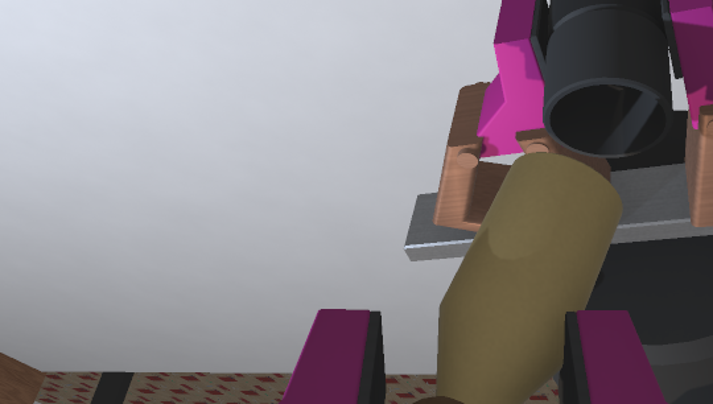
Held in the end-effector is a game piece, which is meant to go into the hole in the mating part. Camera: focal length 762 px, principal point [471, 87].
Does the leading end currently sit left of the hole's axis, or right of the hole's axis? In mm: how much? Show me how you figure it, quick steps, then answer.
Leading end at [566, 189], hole at [607, 121]
Gap along the axis ≈ 14.4 mm
Pushed straight in, it lands at [568, 119]
Its miss has a component of 38.2 px left
Scale that way ≈ 5.83 px/mm
Offset = 38.2 / 5.83 = 6.6 mm
So: 6.6 mm left

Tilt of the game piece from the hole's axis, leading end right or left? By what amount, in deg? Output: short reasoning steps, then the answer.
Leading end at [566, 189]
30 mm back along its center line: [490, 357]
If it were straight, that would be at [559, 374]
The difference has a component of 70.3 px left
At about 7.26 px/mm, that's 70.3 / 7.26 = 9.7 mm
Its tail end leans asin(9.7 / 30) = 19° that way, so its leading end points right
So: 19° right
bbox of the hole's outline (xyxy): [549, 84, 665, 155]
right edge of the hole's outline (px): [665, 123]
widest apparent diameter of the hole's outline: 116 px
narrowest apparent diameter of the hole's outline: 70 px
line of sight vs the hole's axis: 52°
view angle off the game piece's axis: 59°
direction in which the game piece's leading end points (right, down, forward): [0.42, -0.71, 0.57]
